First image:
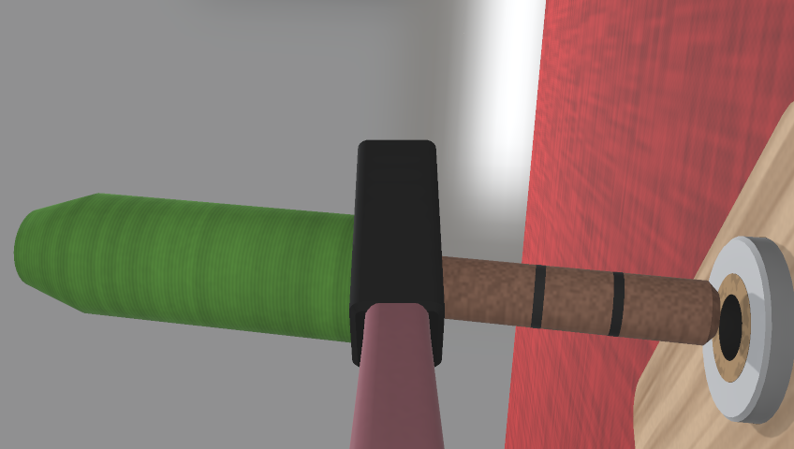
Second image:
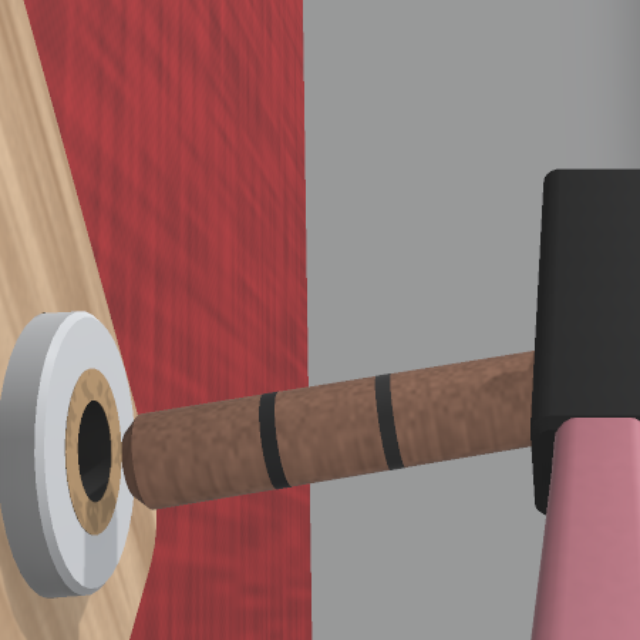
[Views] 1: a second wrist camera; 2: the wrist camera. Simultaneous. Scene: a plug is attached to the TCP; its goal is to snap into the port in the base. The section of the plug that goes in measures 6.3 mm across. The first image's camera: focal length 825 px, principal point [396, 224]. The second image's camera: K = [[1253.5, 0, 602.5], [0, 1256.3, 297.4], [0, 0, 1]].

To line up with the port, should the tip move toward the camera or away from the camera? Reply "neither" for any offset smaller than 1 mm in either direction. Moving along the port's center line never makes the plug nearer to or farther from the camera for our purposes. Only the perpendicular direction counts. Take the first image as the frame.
Away
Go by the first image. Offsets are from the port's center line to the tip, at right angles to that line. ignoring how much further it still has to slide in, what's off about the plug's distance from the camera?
it's too close
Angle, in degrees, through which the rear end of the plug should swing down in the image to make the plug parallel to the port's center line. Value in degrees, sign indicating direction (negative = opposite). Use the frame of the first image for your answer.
1
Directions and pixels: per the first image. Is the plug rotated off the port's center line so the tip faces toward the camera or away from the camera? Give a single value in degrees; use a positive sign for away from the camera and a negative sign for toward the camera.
-6
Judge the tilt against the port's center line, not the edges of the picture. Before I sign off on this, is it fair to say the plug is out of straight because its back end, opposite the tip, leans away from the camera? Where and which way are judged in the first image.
Yes
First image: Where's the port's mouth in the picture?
[730, 327]
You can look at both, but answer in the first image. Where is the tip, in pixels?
[714, 313]
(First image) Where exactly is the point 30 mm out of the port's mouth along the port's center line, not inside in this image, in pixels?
[426, 304]
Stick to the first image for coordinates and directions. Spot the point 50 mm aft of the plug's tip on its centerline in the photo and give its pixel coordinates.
[225, 265]
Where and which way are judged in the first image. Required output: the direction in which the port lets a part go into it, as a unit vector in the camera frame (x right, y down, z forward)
[1.00, 0.07, -0.06]
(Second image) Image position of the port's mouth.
[94, 451]
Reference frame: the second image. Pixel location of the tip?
[132, 464]
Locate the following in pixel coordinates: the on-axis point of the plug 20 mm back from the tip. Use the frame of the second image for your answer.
[435, 414]
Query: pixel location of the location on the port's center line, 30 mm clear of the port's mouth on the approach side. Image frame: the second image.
[558, 422]
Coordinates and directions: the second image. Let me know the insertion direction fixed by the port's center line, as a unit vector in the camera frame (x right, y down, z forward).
[-1.00, 0.05, -0.07]
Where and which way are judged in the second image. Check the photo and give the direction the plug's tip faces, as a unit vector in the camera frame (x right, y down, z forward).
[-0.98, 0.15, -0.09]
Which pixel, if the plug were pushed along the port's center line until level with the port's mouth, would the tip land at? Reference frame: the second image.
[102, 465]
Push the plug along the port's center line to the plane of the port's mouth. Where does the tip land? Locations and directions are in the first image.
[735, 315]
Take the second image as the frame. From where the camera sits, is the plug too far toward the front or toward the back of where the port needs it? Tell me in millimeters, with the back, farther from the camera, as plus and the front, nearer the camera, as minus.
+1.4 mm
